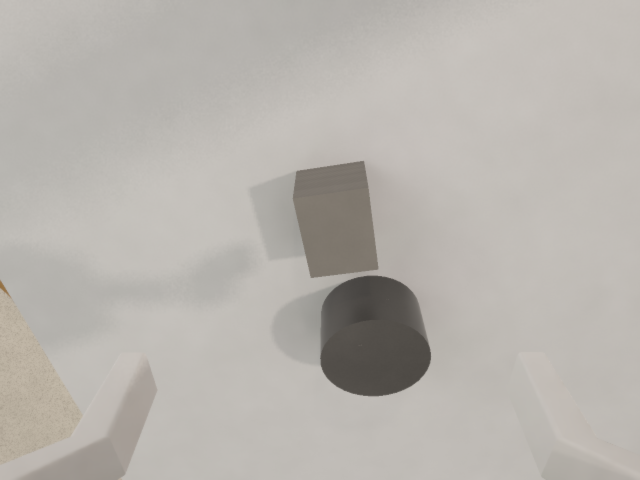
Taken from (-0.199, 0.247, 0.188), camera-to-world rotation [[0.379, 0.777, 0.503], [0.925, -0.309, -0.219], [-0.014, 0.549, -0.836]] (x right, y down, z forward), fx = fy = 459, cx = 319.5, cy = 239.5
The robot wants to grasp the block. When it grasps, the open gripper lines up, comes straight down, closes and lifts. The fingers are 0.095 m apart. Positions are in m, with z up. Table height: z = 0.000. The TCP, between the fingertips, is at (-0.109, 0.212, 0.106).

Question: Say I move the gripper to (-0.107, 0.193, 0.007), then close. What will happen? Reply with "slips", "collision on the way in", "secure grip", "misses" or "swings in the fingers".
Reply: secure grip

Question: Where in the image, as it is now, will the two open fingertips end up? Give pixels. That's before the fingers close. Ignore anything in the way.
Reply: (188, 216) and (396, 214)
